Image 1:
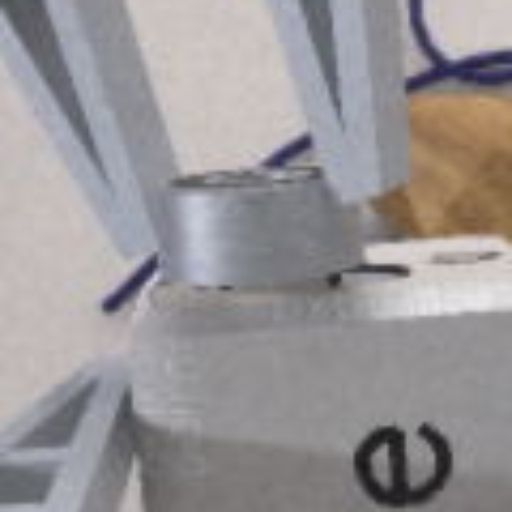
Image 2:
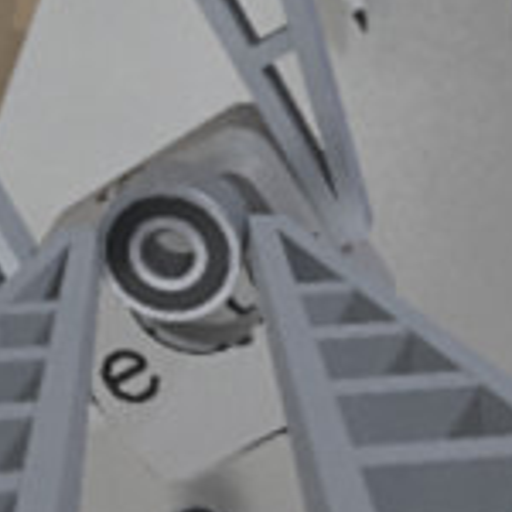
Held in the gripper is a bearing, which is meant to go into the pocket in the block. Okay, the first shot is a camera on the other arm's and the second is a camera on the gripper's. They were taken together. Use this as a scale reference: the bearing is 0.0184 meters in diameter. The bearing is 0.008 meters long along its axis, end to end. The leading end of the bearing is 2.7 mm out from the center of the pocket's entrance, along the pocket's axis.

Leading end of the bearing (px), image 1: (262, 266)
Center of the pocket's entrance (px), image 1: (315, 278)
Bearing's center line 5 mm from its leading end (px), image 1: (258, 211)
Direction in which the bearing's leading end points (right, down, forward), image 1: [0.07, 0.99, 0.13]
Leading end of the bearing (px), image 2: (180, 227)
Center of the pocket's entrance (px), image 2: (194, 292)
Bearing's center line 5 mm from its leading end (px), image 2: (172, 244)
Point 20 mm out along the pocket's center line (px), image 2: (168, 373)
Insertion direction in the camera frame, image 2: [0.15, -0.31, 0.94]
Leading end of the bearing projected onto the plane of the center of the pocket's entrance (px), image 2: (183, 218)
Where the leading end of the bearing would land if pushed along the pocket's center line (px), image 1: (265, 296)
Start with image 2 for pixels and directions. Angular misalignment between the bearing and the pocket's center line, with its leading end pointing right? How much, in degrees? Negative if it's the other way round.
2
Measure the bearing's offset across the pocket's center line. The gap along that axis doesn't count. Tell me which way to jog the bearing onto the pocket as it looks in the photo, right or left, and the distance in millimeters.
Right, 4.6 millimeters
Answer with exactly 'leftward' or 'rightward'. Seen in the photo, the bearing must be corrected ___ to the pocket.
rightward
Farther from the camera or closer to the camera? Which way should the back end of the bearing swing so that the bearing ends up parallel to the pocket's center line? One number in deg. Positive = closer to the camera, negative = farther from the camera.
-1
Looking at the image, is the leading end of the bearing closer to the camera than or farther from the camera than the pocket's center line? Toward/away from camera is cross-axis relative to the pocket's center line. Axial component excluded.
Closer
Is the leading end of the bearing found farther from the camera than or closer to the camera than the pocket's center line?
Closer
